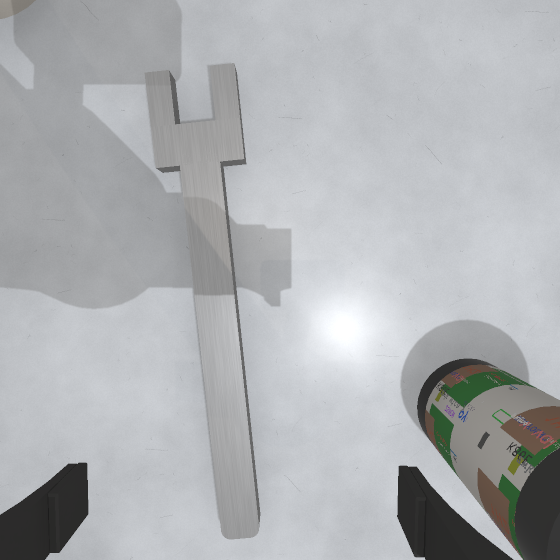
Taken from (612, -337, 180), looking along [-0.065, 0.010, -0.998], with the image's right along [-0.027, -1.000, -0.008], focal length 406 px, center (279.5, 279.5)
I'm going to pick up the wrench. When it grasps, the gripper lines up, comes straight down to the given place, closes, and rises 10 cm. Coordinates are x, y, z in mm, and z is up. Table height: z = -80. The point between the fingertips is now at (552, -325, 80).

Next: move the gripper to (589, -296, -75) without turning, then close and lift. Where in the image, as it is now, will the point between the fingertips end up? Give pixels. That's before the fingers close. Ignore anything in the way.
(219, 290)

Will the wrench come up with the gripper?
Yes

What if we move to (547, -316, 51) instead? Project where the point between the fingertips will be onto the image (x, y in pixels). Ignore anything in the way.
(224, 453)

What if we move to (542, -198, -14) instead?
(4, 403)

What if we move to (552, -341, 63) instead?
(302, 455)

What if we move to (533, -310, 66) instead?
(197, 526)
